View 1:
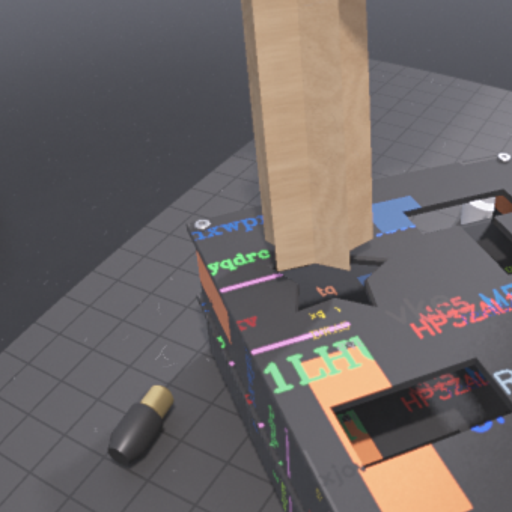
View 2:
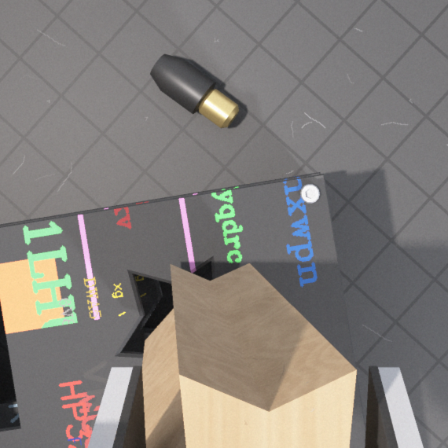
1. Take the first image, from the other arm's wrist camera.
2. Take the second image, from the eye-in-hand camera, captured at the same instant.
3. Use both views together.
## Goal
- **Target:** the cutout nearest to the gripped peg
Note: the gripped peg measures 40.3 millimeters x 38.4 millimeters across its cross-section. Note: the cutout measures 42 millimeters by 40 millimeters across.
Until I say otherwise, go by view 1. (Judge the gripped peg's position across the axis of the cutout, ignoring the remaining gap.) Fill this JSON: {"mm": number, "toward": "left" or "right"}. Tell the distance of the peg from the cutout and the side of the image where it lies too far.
{"mm": 5, "toward": "left"}
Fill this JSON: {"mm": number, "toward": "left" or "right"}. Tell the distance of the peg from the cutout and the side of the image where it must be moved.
{"mm": 5, "toward": "right"}
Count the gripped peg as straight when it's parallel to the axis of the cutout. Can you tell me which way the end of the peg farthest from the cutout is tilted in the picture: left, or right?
Left
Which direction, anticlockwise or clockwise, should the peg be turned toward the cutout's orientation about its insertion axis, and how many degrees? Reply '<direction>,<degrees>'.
anticlockwise,9
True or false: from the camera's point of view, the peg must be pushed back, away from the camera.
False
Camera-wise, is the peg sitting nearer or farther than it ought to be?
farther
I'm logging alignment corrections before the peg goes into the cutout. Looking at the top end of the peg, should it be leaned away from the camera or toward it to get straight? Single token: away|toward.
toward
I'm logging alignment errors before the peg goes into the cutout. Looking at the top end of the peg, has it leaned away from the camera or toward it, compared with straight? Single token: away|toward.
away
